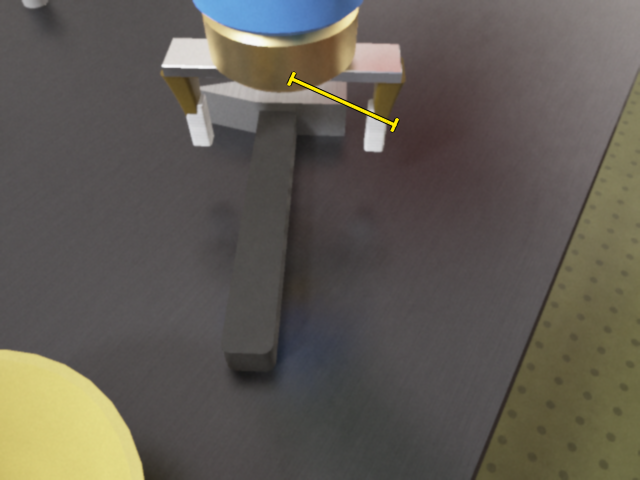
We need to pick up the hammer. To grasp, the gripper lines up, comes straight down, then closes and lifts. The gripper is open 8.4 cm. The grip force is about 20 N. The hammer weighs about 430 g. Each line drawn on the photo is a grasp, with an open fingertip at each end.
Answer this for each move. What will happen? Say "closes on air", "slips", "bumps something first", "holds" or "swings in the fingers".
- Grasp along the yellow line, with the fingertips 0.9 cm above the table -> slips
